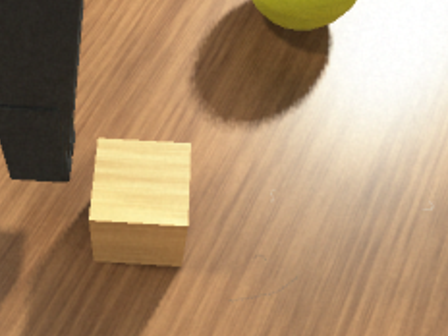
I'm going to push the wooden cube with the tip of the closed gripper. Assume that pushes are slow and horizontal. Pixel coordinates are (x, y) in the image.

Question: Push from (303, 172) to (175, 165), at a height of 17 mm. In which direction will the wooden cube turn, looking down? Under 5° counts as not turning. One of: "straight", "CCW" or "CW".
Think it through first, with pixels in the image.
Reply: In the image, it goes mostly left.
The center of mass is at (140, 203).
The push's line passes above the center of mass.
Pushing left, above the center of mass, turns it counterclockwise.
Answer: CCW
